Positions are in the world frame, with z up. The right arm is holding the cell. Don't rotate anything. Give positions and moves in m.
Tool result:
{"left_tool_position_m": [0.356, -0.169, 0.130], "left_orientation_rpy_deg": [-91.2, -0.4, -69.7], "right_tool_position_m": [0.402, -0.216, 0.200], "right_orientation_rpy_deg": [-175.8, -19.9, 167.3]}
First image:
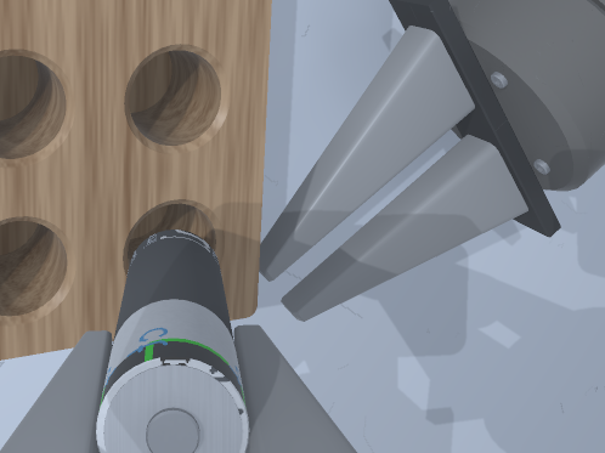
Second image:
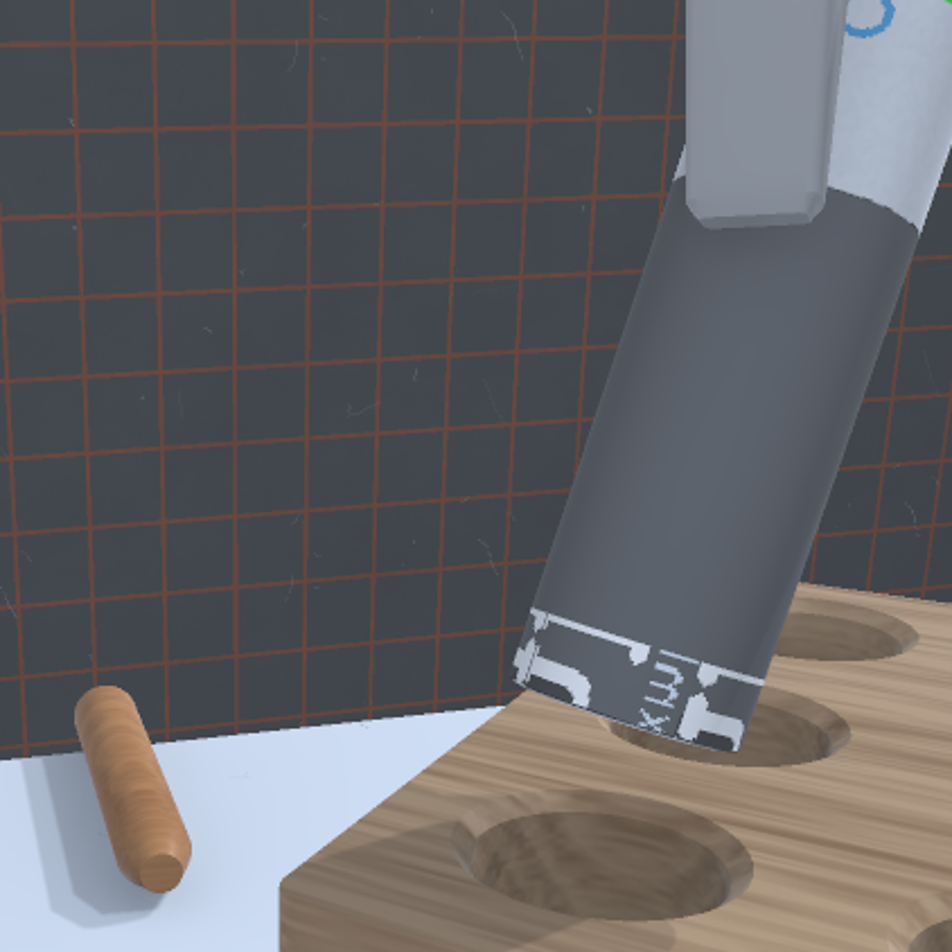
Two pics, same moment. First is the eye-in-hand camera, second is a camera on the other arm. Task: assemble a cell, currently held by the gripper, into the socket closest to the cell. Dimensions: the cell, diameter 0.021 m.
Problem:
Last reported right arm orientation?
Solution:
[-175.8, -19.9, 167.3]

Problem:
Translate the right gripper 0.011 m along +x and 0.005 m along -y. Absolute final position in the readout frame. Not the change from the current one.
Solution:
[0.413, -0.221, 0.200]

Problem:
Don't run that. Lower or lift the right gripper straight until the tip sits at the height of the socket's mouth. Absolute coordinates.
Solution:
[0.402, -0.216, 0.189]
